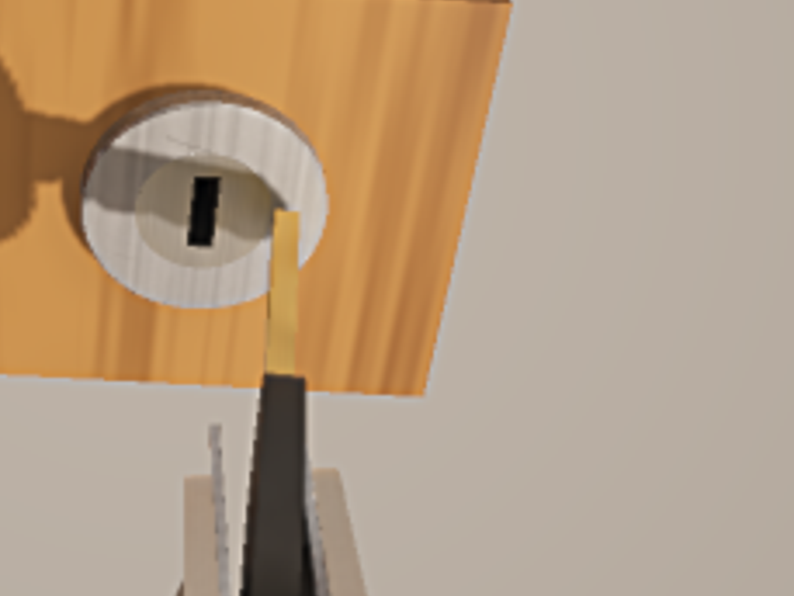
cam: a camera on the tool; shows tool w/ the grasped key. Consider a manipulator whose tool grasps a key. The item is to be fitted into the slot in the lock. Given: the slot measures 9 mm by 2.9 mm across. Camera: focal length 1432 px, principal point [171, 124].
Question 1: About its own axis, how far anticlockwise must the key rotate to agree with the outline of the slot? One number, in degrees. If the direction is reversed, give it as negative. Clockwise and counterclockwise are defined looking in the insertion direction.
-2.2
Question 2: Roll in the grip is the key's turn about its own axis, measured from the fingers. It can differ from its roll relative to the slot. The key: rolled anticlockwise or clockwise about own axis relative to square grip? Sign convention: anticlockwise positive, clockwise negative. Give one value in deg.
-5.5
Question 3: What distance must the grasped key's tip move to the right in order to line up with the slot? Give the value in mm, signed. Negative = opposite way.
-8
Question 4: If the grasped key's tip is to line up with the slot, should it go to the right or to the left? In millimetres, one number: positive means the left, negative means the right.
+8
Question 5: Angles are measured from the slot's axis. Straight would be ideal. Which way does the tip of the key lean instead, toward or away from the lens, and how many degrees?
Toward the lens, 7.9°
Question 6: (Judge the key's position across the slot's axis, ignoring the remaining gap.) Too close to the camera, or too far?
Too far.
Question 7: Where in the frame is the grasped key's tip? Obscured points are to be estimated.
[285, 221]
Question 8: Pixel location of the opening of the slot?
[203, 212]
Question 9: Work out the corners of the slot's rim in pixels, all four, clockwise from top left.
[194, 175], [221, 177], [212, 247], [186, 246]
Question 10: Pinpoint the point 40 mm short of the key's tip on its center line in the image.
[269, 543]
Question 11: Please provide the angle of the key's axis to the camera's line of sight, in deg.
42.9 degrees
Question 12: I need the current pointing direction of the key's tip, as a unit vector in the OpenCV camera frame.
[0.09, -0.63, 0.77]
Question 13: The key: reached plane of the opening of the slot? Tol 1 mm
yes
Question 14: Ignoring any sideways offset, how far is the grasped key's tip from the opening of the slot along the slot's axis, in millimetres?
1 mm
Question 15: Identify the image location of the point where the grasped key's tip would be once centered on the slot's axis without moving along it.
[203, 217]
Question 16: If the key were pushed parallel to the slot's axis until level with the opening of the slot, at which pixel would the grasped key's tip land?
[284, 216]
